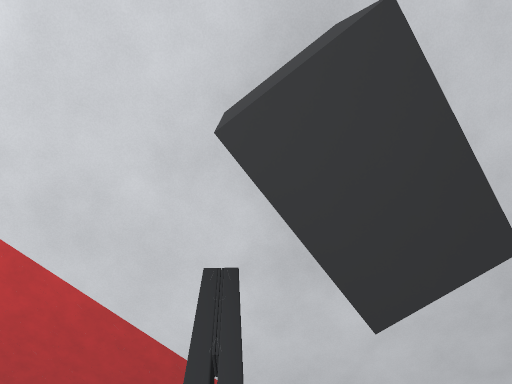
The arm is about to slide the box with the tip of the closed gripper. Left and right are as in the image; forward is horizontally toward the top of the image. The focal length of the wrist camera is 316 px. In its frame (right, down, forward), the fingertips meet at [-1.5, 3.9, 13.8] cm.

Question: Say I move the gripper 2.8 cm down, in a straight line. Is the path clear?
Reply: Yes.

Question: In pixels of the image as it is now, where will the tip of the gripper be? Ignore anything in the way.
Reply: [225, 247]
